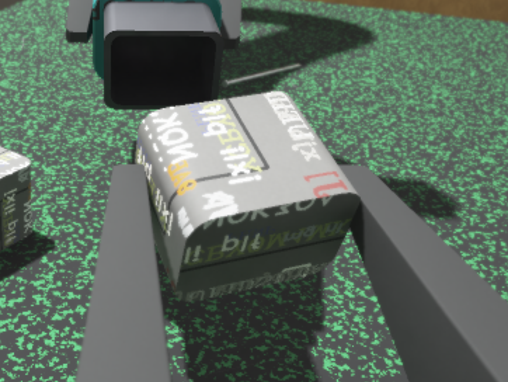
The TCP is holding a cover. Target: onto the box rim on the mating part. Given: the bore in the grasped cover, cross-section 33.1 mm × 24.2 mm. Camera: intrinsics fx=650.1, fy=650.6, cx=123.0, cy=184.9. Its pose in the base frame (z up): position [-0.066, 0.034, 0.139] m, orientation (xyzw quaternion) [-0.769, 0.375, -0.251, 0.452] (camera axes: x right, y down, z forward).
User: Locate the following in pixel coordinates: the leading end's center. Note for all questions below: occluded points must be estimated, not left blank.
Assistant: (210, 145)
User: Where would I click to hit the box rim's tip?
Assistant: (162, 71)
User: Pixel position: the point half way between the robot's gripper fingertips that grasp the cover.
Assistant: (238, 171)
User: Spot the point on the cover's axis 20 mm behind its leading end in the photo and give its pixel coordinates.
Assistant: (245, 210)
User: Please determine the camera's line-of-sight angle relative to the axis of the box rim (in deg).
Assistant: 24
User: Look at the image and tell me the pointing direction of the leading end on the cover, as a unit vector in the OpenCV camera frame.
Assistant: [-0.28, -0.72, 0.64]
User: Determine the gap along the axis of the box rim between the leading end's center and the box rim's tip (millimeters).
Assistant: 33.7
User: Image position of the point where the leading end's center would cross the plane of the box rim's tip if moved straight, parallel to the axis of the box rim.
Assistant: (193, 83)
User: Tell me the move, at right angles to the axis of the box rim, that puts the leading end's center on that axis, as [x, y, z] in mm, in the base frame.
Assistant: [-5.7, 6.8, 3.2]
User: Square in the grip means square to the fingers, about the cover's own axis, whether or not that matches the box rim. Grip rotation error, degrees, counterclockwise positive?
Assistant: -2°
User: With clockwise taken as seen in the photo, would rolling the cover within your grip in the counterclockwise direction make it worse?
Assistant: No
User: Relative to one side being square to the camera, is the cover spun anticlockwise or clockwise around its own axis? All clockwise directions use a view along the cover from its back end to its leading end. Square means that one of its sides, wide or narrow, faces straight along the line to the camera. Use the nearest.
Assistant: clockwise
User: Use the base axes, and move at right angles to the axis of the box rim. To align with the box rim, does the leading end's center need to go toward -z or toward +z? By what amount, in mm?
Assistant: 3.2 mm +z
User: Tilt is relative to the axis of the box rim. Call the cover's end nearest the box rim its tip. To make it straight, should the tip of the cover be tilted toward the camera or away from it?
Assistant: The tip should be tilted 18° away from the camera.
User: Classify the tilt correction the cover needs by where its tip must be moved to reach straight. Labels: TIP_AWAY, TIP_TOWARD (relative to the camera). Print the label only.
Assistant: TIP_AWAY
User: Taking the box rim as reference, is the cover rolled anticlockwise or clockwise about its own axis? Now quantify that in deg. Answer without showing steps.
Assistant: 0°
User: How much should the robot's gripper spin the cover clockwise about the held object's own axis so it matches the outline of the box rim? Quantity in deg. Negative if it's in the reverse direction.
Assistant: 0
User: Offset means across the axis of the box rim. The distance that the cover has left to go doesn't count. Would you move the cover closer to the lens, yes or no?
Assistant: Yes
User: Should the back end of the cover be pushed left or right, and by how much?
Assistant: Left, 11°
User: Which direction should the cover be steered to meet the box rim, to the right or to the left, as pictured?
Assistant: It should be steered to the left.
